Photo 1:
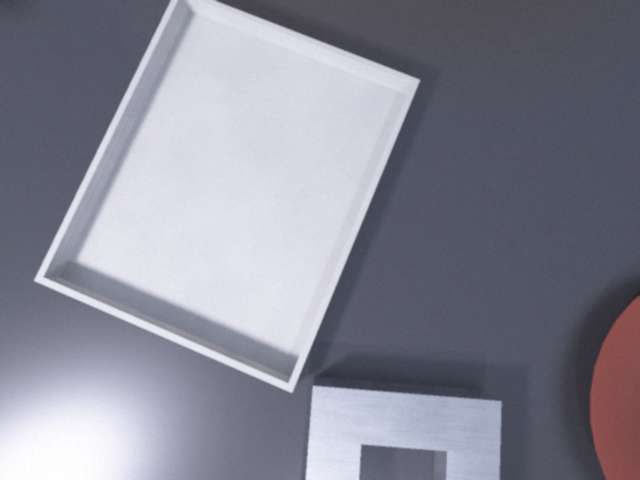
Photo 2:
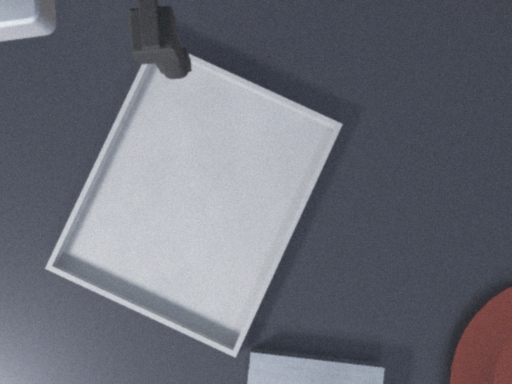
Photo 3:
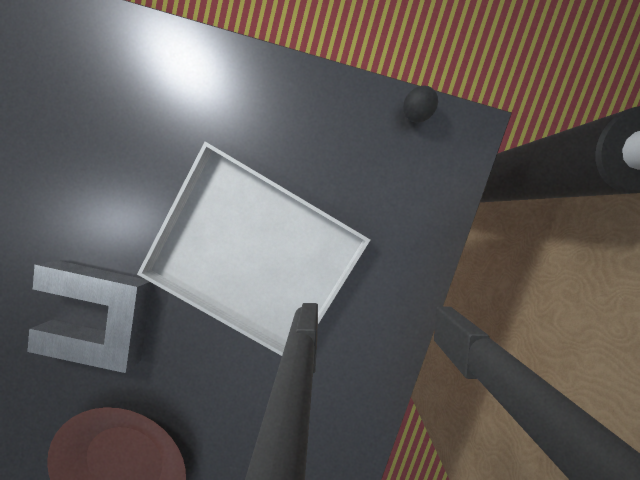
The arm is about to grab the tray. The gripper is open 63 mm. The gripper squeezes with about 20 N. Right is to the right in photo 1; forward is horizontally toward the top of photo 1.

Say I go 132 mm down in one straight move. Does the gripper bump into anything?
No
